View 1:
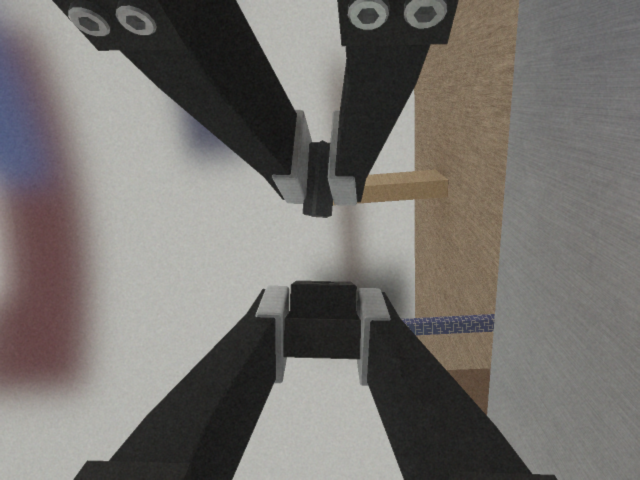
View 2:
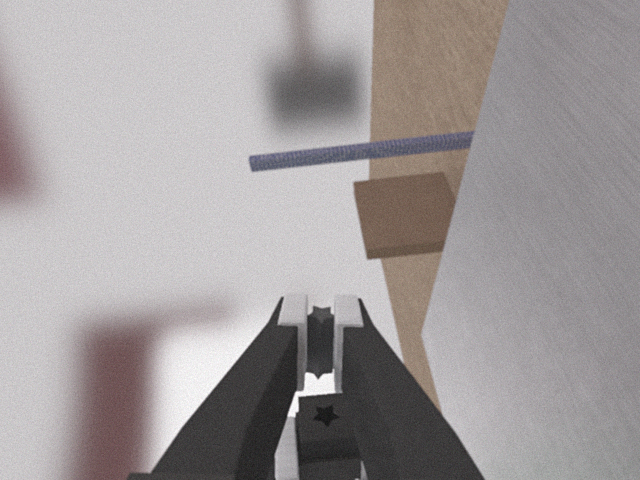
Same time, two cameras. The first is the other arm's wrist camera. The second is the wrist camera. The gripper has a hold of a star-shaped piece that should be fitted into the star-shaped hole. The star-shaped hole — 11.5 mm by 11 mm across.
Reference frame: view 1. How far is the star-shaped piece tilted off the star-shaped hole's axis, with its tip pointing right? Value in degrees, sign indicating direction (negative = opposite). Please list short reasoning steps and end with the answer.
Tip at (317, 216)
20 mm back along its center line: (322, 162)
If it were straight, that would be at (318, 162)
The difference has a component of 3.4 px right
At about 2.73 px/mm, that's 3.4 / 2.73 = 1.2 mm
Its back end leans asin(1.2 / 20) = 3° that way, so its tip points left
So: -3
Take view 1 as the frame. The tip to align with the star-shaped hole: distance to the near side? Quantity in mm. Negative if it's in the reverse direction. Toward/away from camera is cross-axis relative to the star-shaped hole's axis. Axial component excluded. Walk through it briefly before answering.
View 1: tip at (317, 216), star-shaped hole at (323, 282)
View 2: tip at (318, 370), star-shaped hole at (326, 414)
Let g be the gap along the axis, d the offset away from view 1's camera, and s the offset to the right in view 1
s ≈ -2.8 mm
In view 1 it looks 23.9 mm out along the axis: 1.0 g + 0.05 d = 23.9
In view 2 it looks 15.4 mm out along the axis: 0.65 g + 0.75 d + 0.09 s = 15.4
Solving: g = 23.9 mm, d = 0.2 mm
So: +0.2
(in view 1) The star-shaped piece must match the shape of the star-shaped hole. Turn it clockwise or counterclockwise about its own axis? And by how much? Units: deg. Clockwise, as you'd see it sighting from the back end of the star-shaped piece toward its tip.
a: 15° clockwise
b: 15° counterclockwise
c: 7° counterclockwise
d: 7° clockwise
c
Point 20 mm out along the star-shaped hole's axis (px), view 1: (325, 227)
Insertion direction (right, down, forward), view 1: [-0.02, 1.00, -0.05]
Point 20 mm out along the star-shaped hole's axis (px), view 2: (325, 377)
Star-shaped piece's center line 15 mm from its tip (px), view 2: (320, 339)
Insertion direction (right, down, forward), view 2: [0.01, 0.90, 0.44]
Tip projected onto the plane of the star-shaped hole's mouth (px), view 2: (319, 415)
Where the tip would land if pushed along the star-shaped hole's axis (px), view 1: (315, 282)
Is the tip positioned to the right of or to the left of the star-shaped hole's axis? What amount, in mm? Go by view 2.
2.8 mm left
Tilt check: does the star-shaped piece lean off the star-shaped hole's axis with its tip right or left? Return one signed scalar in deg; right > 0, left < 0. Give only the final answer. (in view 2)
-4
